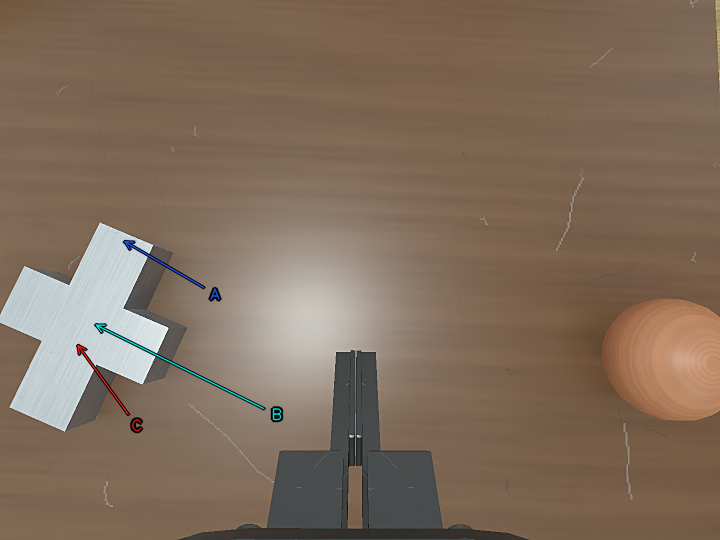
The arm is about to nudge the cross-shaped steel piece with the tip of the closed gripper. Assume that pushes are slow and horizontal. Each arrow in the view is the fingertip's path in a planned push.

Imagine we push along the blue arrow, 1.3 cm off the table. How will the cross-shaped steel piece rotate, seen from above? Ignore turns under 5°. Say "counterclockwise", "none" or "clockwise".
counterclockwise
